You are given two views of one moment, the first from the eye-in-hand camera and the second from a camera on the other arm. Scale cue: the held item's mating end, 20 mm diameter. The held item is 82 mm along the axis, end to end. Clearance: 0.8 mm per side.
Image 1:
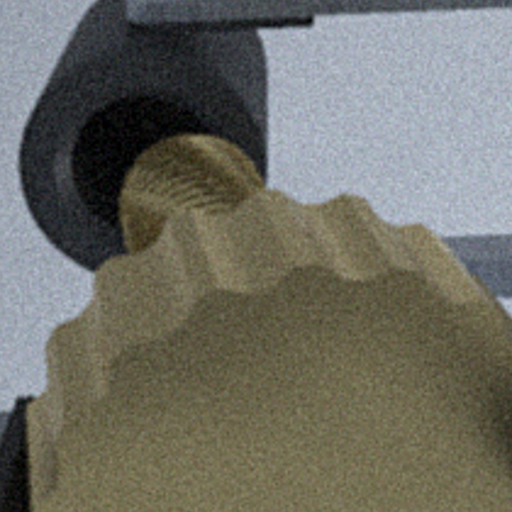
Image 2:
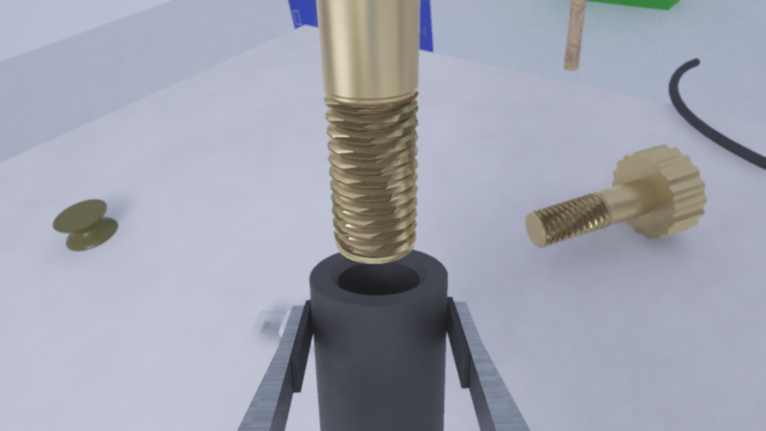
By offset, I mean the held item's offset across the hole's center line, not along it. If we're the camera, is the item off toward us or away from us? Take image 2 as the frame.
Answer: toward us
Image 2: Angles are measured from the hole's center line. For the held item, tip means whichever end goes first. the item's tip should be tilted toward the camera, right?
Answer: yes
